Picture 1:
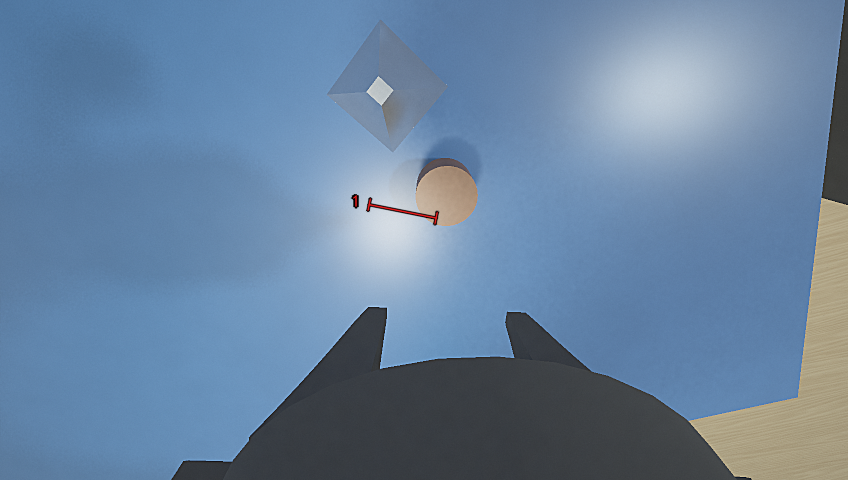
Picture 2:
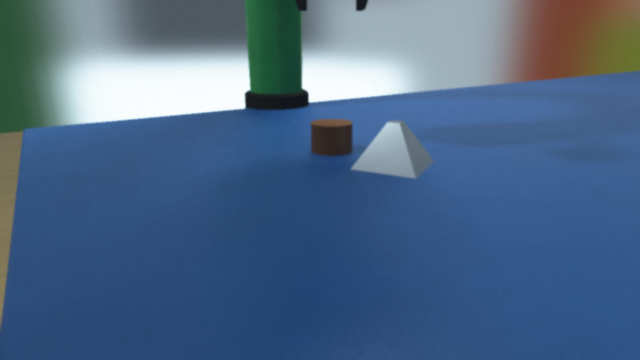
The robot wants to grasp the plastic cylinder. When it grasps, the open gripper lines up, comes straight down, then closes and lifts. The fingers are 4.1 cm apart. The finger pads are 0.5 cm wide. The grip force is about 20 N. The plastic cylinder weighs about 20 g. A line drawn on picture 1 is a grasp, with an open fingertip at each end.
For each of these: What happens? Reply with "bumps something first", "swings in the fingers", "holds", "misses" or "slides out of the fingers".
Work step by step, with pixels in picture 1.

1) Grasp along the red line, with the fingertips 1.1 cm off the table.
Open fingertips: (369, 204) and (436, 218)
Way in: a finger hits the plastic cylinder at (437, 222).
Answer: bumps something first
